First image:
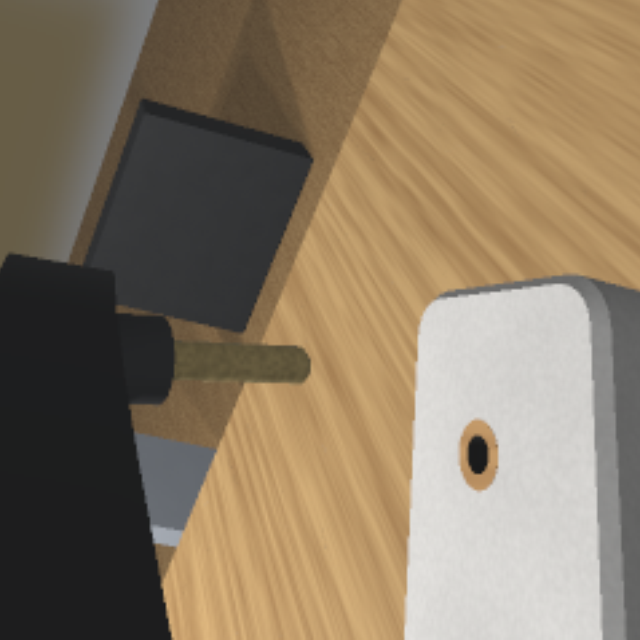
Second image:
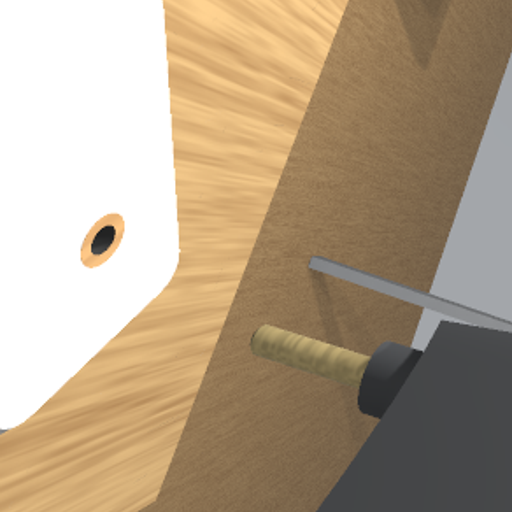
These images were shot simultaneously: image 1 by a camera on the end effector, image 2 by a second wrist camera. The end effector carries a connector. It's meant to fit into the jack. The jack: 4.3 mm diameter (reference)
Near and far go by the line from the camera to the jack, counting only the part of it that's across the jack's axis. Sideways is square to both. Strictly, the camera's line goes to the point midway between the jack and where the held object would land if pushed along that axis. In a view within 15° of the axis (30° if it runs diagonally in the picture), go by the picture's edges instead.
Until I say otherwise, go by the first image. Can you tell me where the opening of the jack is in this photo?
(478, 454)
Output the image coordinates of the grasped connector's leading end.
(304, 365)
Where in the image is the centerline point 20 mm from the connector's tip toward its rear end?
(142, 358)
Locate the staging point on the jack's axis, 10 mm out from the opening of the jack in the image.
(403, 438)
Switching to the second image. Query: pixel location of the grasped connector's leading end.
(257, 338)
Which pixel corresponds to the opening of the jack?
(103, 240)
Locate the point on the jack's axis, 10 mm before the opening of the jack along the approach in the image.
(169, 263)
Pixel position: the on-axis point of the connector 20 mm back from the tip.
(391, 381)
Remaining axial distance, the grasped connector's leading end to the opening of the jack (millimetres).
24.6 mm
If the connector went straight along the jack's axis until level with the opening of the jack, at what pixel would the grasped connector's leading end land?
(93, 279)
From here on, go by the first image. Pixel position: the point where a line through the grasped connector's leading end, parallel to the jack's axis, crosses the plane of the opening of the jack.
(491, 407)
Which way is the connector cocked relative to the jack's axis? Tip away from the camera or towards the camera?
Away
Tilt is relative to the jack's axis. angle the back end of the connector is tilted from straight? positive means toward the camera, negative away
+5°
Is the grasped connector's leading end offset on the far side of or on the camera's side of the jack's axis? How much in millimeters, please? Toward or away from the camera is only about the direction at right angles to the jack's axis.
Camera's side, 2.0 mm
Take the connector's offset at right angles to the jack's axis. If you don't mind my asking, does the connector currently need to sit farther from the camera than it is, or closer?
farther
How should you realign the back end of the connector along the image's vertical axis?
Tilt it up
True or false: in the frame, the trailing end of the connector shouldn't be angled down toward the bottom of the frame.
True
